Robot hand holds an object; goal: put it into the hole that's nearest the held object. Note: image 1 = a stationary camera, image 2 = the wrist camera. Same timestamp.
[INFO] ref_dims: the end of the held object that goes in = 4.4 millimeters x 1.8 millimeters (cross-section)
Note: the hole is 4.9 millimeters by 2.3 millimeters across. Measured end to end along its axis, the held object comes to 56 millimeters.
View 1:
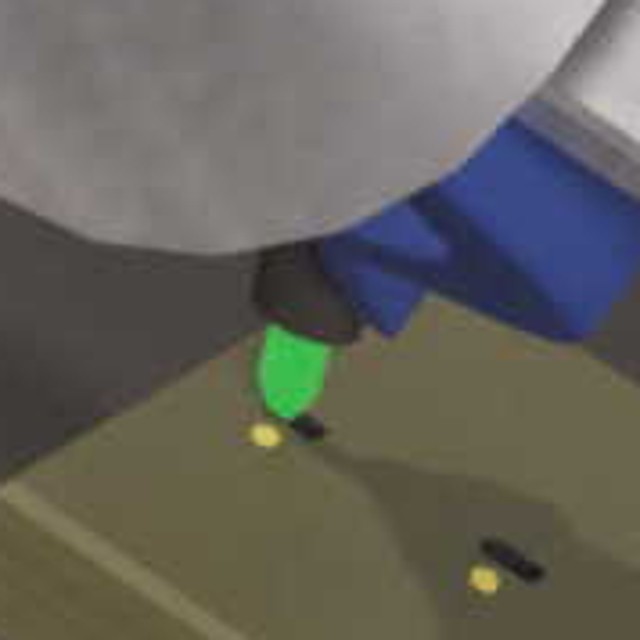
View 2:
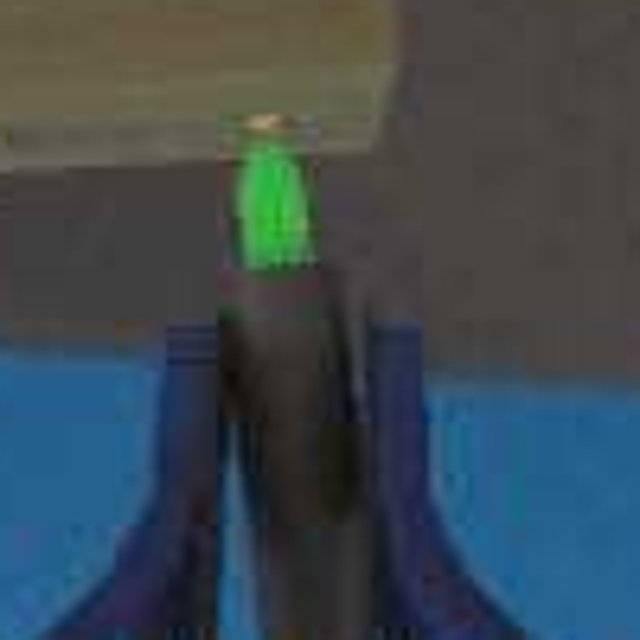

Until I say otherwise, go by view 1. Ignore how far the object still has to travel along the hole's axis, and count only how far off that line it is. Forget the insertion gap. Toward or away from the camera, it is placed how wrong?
Too much toward the camera
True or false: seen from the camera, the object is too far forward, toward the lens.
True
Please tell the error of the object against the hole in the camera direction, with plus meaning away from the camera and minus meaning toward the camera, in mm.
-2.5 mm
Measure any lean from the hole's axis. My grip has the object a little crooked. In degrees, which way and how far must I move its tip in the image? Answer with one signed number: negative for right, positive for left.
4°
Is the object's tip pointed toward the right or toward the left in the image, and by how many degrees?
Toward the right, 4°
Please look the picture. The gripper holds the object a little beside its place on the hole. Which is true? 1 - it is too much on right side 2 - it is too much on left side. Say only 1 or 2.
2
